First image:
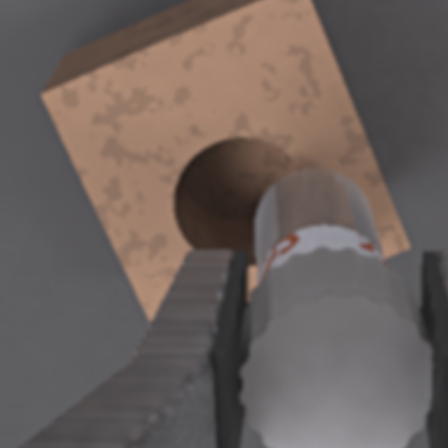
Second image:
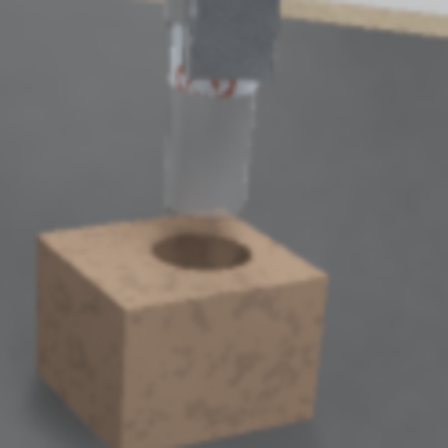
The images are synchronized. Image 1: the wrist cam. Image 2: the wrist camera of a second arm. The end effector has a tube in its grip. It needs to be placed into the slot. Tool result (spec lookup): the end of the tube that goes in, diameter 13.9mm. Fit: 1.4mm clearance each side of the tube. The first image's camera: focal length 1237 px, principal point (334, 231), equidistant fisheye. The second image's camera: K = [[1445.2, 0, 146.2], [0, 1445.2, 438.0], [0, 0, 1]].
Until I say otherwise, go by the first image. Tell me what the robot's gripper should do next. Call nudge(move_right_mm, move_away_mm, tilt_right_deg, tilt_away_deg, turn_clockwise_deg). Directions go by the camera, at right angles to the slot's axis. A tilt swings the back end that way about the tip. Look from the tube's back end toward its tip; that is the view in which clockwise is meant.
nudge(-8.2, -2.4, 2, -1, 0)
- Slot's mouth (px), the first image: (241, 203)
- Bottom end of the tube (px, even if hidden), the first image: (313, 221)
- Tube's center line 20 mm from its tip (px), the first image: (323, 284)
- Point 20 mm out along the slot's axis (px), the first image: (247, 259)
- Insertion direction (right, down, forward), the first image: [-0.10, -0.32, 0.94]
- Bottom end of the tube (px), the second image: (202, 207)
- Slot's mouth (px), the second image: (201, 252)
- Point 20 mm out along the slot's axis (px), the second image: (208, 133)
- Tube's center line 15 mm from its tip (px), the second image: (210, 121)
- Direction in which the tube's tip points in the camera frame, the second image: [-0.06, 0.86, 0.50]
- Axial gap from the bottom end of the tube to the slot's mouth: 4.7 mm
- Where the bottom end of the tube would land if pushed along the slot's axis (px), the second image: (201, 233)
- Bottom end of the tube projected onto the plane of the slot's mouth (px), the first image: (310, 209)
